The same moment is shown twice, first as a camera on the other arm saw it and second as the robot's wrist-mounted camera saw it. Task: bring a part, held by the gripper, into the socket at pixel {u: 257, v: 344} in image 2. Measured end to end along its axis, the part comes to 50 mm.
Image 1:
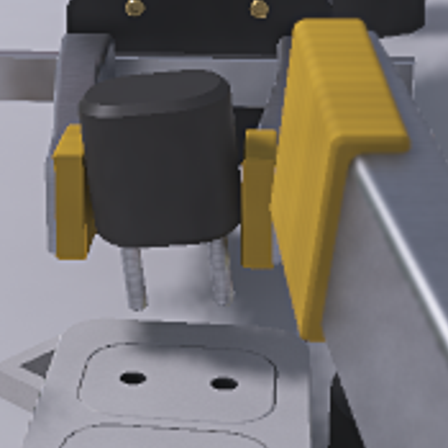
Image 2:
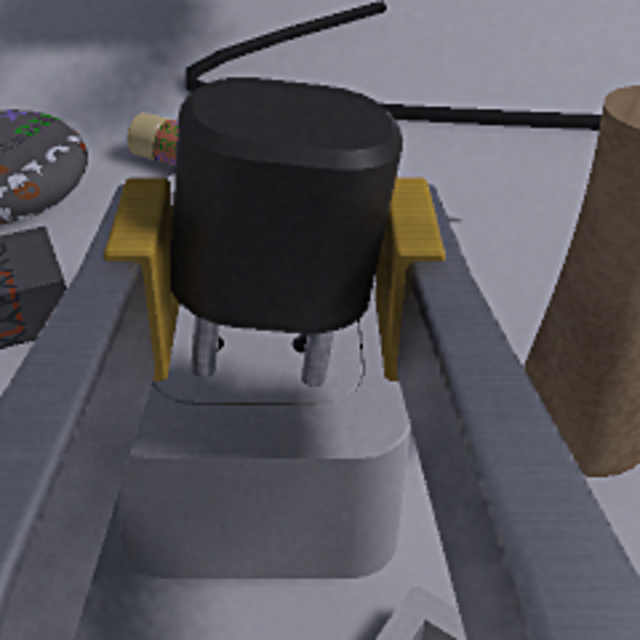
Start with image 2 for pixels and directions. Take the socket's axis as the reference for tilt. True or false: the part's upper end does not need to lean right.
true
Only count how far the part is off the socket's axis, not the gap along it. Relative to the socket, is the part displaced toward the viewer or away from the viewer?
Toward the viewer
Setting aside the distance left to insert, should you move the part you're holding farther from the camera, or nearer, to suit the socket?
Farther
